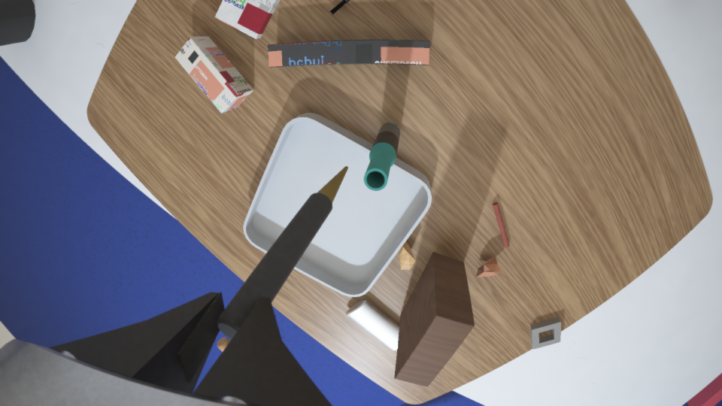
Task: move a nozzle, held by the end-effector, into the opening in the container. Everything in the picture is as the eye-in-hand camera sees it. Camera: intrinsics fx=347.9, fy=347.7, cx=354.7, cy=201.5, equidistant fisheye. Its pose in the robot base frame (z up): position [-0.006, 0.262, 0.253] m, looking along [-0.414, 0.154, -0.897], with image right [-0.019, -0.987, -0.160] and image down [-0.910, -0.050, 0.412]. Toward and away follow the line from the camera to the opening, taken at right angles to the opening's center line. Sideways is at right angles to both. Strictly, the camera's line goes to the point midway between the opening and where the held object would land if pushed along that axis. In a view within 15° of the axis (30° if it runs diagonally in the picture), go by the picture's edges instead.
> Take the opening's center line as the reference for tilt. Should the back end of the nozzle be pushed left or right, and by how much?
Right, 5°

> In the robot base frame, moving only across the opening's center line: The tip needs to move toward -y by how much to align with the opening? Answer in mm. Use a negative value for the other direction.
+13.5

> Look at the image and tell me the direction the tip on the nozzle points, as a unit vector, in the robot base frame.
[0.18, -0.17, -0.97]

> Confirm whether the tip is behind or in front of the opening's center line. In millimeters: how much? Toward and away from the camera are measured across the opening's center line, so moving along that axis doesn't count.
0.5 mm in front

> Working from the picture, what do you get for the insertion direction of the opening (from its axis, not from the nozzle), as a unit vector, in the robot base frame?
[0.00, 0.00, -1.00]

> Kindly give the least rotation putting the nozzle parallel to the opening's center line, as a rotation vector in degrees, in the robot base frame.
[10, 10, 0]

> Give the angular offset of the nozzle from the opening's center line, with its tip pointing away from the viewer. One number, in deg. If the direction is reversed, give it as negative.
-13

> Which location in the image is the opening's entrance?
[375, 179]

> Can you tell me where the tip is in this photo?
[346, 167]

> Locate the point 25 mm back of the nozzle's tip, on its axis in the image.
[325, 196]

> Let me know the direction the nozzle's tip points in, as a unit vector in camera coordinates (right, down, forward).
[0.32, -0.55, 0.77]

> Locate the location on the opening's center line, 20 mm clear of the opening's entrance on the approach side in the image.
[370, 196]

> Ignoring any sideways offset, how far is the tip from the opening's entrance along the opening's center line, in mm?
1.4 mm

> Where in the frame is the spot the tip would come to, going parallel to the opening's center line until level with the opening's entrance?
[347, 166]

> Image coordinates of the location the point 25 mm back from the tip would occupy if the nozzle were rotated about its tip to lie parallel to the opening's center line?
[335, 187]

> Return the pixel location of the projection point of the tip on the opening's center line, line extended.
[375, 180]

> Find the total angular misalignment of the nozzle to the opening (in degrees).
14
